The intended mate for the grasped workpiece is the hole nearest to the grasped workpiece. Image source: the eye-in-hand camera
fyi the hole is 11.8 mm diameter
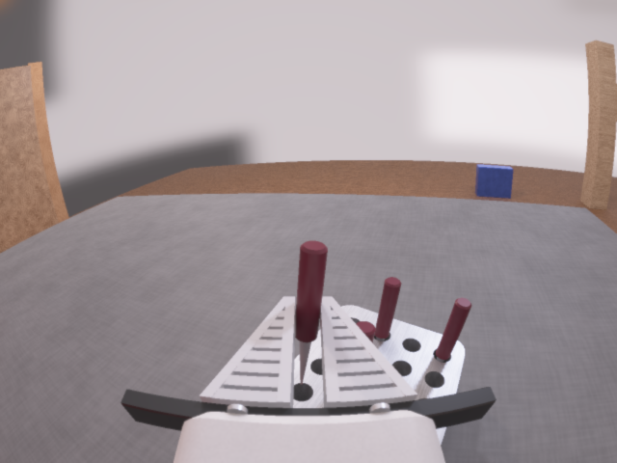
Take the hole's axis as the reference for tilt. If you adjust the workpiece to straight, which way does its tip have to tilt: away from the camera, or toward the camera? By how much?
Away from the camera, 4 degrees

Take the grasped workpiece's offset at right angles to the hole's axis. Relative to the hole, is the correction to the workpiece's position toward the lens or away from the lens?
Away from the lens

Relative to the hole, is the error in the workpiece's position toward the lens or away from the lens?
Toward the lens

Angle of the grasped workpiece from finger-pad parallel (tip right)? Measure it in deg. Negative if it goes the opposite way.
-4
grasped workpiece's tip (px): (301, 383)
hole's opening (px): (301, 392)
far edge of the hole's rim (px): (301, 382)
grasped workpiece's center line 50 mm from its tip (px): (309, 296)
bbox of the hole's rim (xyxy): [289, 382, 313, 401]
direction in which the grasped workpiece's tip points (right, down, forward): [-0.07, 0.92, 0.38]
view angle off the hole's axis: 33°
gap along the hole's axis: 0.0122 m
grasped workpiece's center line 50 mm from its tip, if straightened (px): (301, 302)
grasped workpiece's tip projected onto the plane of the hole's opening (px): (301, 397)
